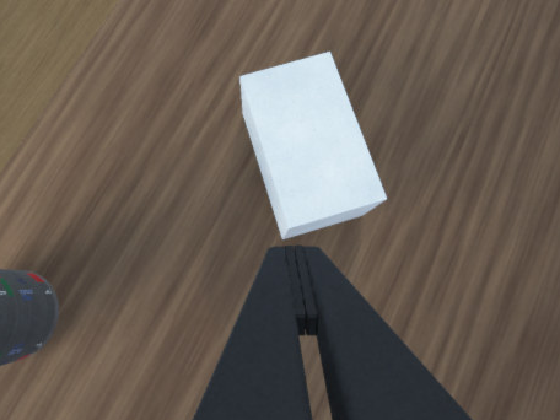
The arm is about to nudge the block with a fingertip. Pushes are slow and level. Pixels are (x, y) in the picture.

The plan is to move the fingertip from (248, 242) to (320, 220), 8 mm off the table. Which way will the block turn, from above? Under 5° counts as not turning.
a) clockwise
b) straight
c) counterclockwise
c
